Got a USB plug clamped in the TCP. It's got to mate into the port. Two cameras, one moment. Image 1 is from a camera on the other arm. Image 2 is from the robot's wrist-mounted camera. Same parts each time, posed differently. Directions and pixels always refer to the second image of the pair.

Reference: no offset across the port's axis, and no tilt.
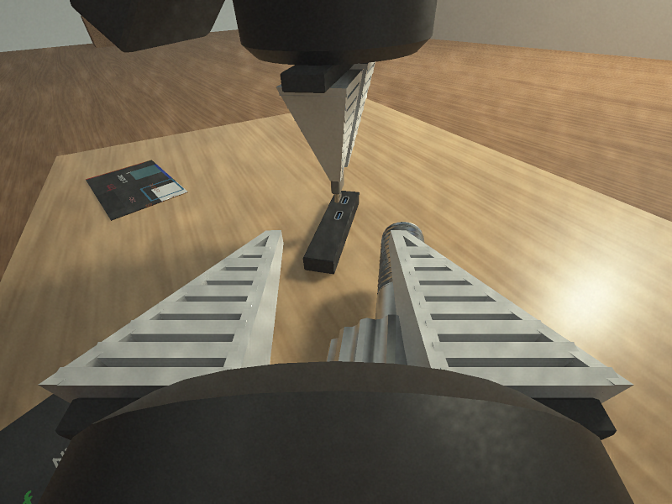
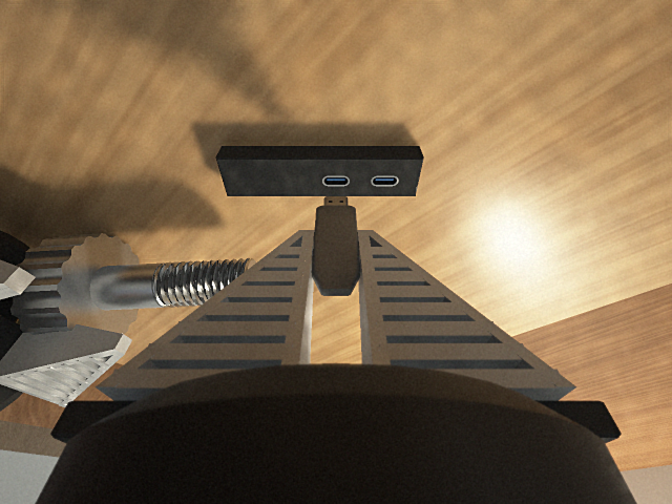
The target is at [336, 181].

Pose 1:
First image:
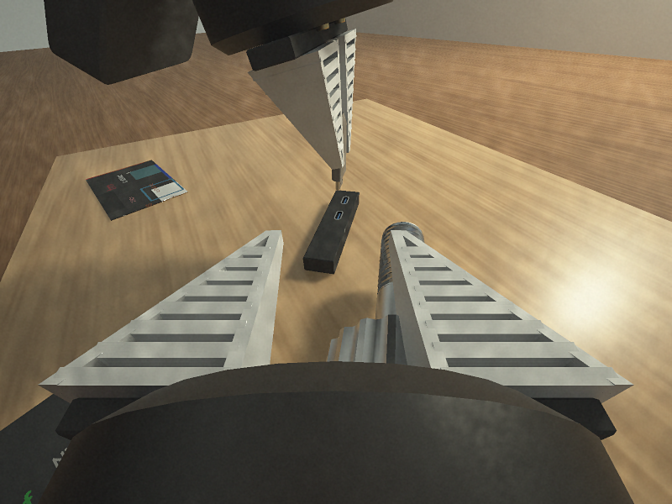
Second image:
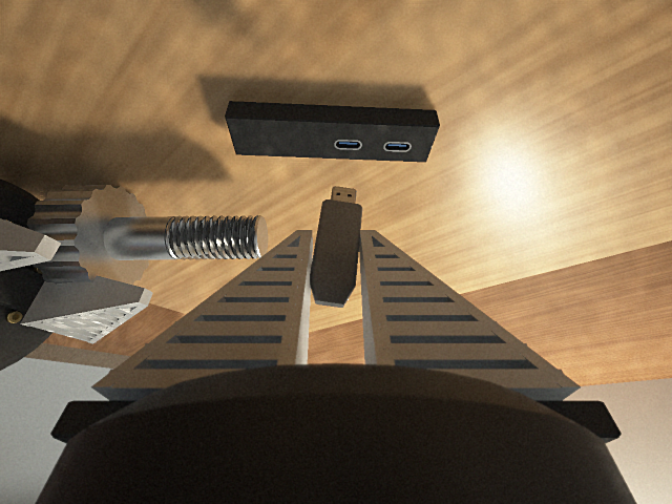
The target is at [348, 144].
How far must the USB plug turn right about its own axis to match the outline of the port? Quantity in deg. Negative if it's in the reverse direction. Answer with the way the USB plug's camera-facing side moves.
-3
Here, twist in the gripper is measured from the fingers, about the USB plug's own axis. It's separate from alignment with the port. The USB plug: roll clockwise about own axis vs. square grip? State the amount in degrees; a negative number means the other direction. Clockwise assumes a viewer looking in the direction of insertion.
+5
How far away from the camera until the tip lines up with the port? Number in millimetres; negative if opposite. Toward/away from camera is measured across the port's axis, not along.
-1
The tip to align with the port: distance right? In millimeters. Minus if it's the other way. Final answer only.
+1
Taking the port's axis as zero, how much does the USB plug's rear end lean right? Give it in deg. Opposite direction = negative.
-6
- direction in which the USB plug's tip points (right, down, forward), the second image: [0.11, -0.87, 0.48]
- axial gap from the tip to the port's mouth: 21 mm

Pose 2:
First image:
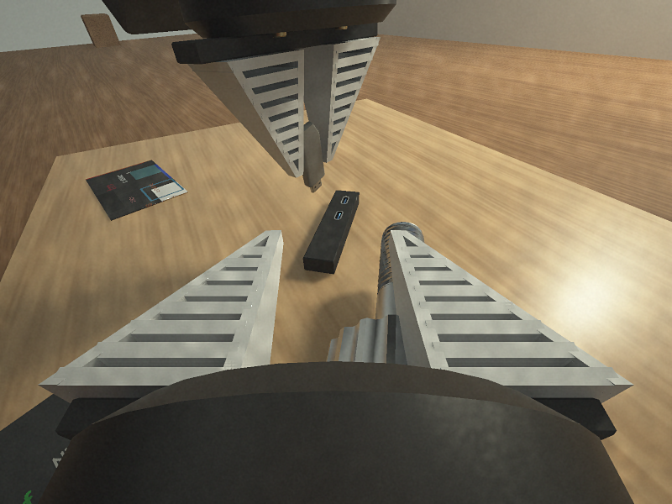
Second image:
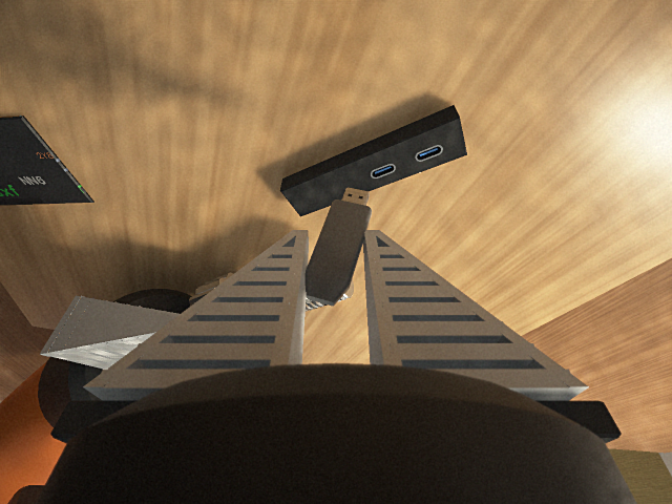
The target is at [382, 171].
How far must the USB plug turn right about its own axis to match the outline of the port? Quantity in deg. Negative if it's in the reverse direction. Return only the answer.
-26
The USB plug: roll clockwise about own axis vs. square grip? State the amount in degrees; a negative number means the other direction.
-2
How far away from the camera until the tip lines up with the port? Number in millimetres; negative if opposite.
+8
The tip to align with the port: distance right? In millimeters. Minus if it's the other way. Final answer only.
+10
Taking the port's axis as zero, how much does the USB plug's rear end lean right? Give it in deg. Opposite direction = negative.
-17
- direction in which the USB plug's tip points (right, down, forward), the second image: [0.29, -0.83, 0.48]
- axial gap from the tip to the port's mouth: 21 mm

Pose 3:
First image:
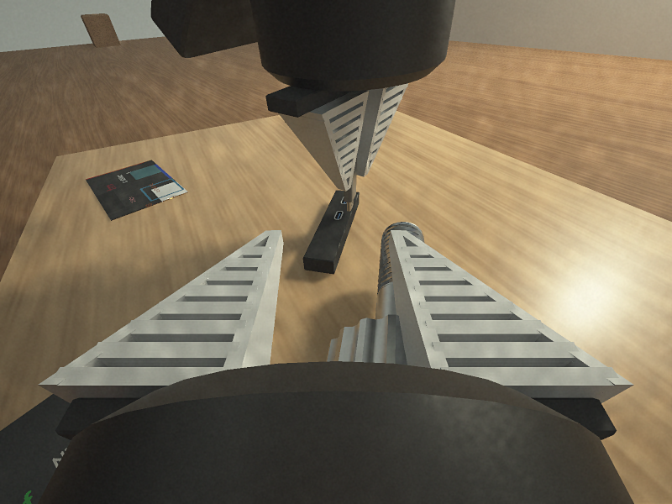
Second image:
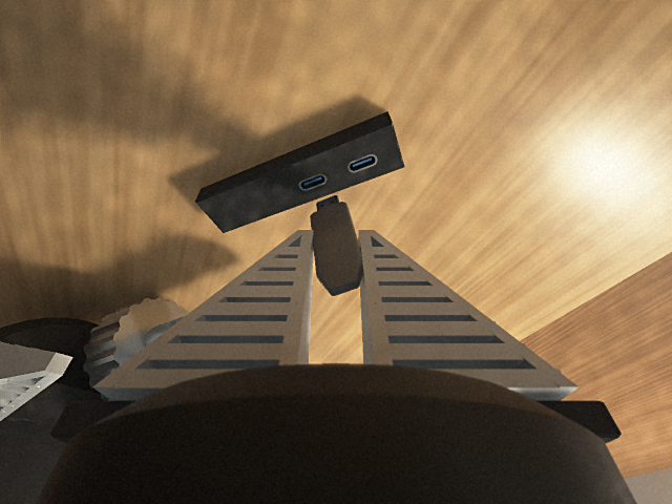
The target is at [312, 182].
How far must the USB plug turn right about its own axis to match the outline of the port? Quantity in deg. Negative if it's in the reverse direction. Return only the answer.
-1
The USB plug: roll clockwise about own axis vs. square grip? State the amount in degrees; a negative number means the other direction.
-21
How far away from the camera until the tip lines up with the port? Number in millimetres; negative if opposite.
-5
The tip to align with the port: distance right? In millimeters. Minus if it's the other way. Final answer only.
-5
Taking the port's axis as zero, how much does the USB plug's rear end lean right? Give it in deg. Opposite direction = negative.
+5
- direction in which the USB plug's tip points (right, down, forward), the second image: [-0.13, -0.67, 0.73]
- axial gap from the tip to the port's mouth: 4 mm

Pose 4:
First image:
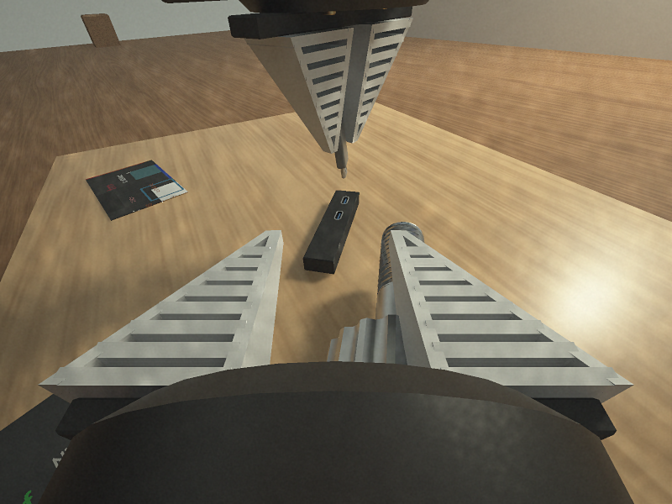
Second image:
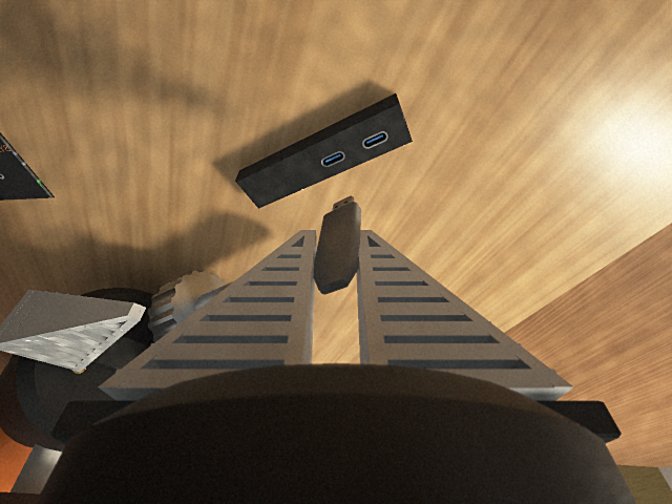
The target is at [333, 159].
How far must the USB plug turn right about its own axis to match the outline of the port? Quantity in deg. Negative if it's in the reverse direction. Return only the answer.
+5
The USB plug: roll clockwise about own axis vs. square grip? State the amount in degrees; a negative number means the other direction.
-31
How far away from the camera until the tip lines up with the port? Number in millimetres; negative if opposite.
-2
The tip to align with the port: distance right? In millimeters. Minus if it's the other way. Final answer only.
-4
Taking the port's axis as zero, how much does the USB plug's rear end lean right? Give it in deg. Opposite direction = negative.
-5
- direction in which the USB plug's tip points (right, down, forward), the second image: [0.08, -0.65, 0.75]
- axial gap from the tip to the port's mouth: 26 mm
